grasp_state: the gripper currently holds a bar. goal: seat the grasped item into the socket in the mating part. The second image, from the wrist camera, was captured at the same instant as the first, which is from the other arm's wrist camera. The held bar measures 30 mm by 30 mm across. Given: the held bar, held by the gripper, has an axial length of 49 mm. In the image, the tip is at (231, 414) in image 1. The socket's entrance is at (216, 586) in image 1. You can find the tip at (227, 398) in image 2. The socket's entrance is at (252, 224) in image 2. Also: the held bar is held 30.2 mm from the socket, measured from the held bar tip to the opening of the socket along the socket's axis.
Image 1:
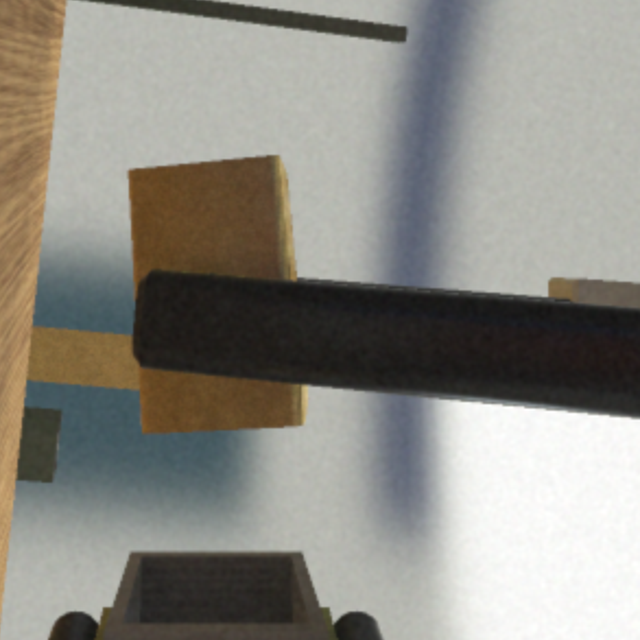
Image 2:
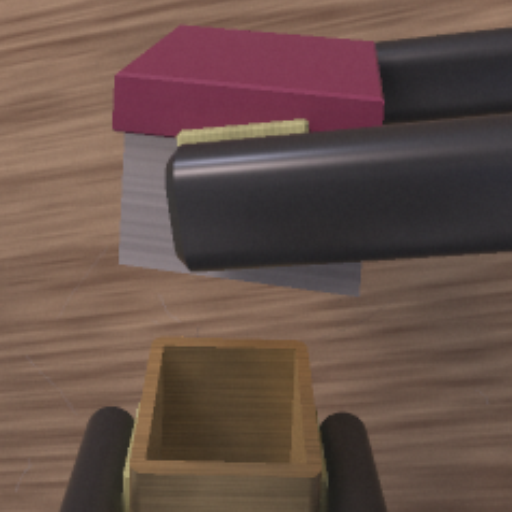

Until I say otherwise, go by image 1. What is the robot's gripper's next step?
Swing the bar's tail end 4° right, pivoting on its tip. Twist it 9° counterclockwise, as seen from its tail end. Move the bar 0.30 cm left and 0.22 cm to the near side. Then guide it straight in.
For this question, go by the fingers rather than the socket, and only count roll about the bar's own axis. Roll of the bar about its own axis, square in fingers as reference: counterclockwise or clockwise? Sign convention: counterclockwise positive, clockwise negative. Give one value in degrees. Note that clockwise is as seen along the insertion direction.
0
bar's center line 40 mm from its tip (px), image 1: (216, 214)
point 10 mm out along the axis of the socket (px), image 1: (216, 528)
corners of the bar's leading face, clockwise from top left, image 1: (139, 434), (173, 404), (308, 397), (304, 426)
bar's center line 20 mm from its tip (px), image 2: (224, 500)
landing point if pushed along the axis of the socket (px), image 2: (237, 230)
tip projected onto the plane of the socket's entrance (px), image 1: (232, 581)
